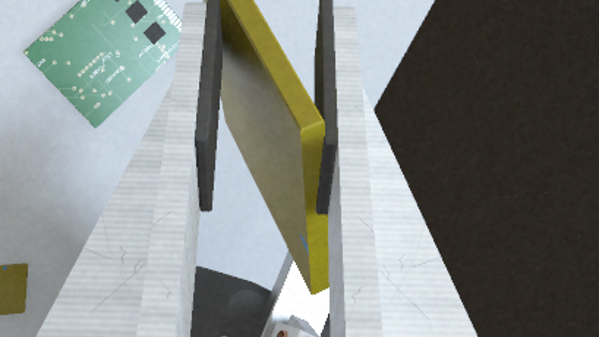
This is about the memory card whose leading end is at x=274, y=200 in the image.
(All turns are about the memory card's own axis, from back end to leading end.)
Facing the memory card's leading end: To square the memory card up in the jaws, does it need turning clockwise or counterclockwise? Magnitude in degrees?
25° counterclockwise
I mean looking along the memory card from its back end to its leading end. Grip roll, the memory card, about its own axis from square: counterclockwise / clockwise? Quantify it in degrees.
25° counterclockwise
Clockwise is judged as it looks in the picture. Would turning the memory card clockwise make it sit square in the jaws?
Yes
